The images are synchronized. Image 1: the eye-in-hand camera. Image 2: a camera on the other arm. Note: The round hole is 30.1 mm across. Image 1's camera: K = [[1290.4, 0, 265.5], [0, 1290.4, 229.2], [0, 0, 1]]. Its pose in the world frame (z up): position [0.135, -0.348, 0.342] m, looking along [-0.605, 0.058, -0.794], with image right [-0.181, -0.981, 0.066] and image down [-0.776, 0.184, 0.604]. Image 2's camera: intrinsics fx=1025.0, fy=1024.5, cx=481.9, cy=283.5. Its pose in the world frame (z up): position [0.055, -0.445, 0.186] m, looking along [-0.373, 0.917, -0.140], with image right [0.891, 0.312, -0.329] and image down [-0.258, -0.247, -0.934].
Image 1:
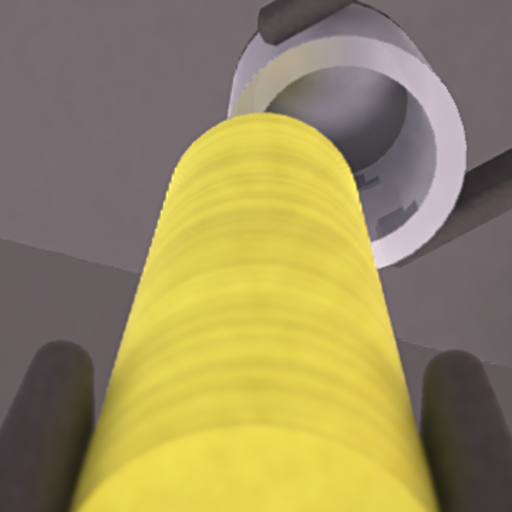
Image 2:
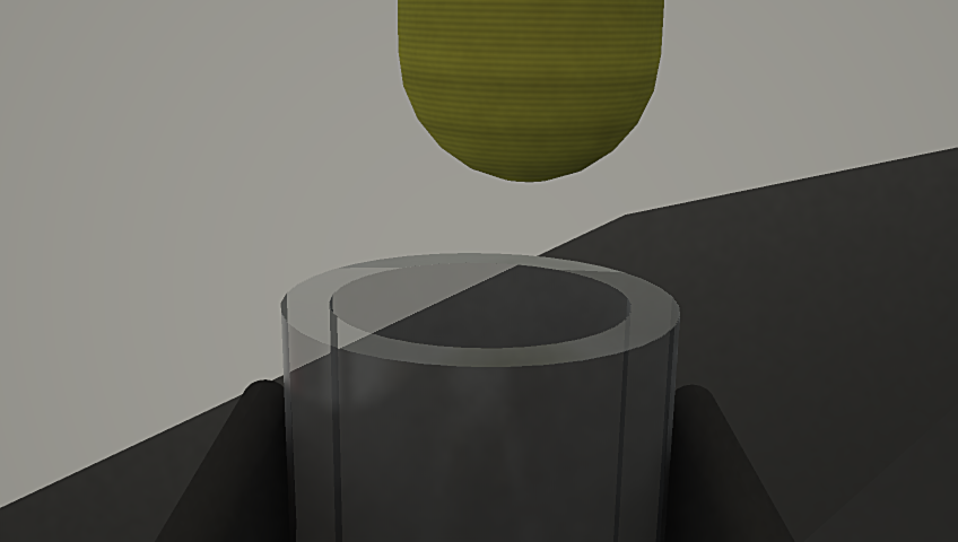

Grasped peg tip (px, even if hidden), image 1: [263, 185]
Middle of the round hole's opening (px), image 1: [344, 158]
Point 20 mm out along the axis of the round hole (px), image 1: [351, 189]
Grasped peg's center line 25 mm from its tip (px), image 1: [262, 231]
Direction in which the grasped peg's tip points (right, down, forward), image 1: [0.00, -0.28, 0.96]
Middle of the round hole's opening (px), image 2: [480, 299]
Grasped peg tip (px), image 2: [525, 177]
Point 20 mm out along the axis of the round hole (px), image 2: [483, 98]
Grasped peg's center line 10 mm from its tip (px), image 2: [528, 85]
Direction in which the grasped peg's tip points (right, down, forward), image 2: [-0.02, 0.96, 0.27]
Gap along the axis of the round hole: 10 mm
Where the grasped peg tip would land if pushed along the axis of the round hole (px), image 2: [523, 269]
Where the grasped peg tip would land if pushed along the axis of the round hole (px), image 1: [263, 169]
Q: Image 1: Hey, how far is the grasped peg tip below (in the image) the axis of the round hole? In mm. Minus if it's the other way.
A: +2
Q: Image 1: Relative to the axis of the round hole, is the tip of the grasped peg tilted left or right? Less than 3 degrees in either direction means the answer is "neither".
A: neither
